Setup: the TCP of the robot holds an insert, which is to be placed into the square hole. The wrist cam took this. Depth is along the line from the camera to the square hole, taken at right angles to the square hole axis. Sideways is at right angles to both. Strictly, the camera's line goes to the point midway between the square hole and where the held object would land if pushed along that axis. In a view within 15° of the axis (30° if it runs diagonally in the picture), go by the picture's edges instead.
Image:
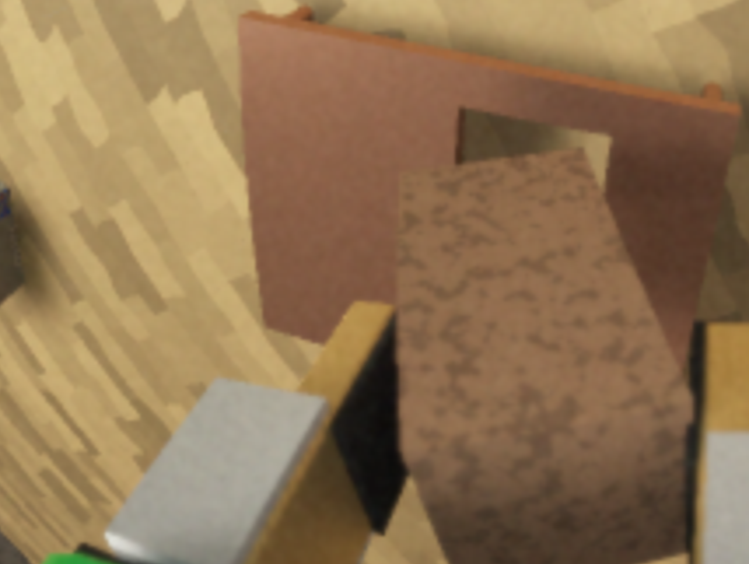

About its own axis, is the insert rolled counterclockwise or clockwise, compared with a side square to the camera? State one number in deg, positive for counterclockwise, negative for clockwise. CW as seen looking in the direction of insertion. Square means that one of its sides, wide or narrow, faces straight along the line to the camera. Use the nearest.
-1.6
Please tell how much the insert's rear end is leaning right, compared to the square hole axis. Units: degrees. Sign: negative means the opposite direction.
19.5
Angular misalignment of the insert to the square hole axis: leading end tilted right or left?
left
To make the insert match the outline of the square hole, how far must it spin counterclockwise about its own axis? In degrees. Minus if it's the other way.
-10.7
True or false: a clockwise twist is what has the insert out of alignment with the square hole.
False
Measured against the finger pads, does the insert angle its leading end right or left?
left
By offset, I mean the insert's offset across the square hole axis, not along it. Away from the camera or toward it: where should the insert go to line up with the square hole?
Away from it
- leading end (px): (503, 237)
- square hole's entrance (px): (526, 190)
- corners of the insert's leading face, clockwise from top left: (399, 171), (583, 147), (595, 291), (432, 317)
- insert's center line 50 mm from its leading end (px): (543, 427)
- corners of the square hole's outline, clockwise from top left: (458, 106), (611, 136), (592, 267), (451, 237)
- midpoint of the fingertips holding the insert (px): (553, 371)
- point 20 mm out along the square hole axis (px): (504, 235)
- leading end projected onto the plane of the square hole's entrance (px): (534, 173)
